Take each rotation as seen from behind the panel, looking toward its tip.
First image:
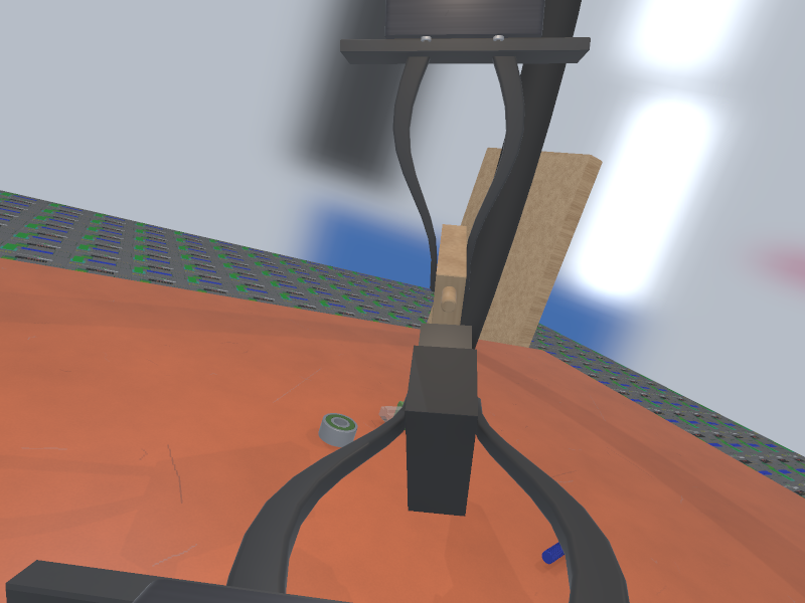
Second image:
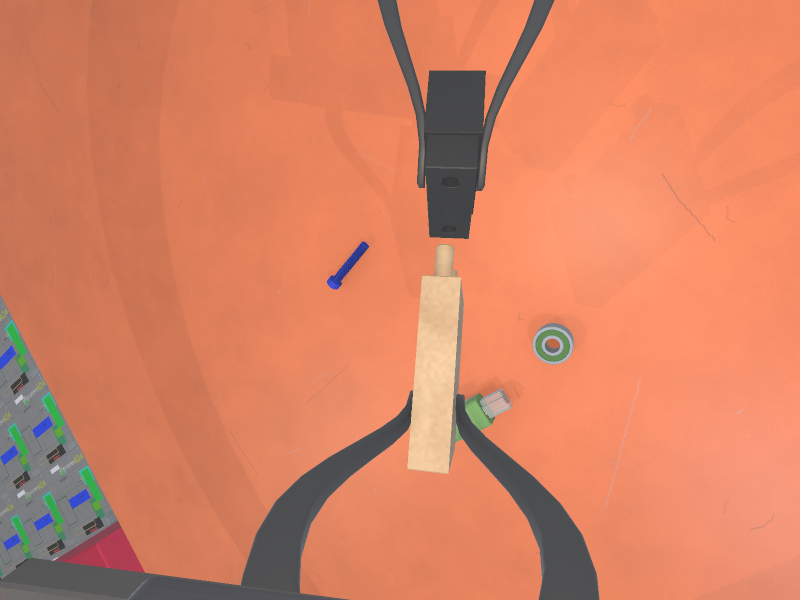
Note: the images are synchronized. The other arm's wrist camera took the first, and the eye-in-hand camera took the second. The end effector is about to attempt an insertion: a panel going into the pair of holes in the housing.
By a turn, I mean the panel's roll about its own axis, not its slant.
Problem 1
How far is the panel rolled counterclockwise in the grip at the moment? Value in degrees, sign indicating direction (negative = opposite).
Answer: 3
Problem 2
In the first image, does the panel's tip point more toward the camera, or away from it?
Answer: toward
